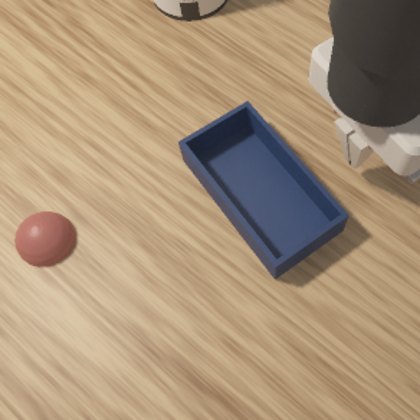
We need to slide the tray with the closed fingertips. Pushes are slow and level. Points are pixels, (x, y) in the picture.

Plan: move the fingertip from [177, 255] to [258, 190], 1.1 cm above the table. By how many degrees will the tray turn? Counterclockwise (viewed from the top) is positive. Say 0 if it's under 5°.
0
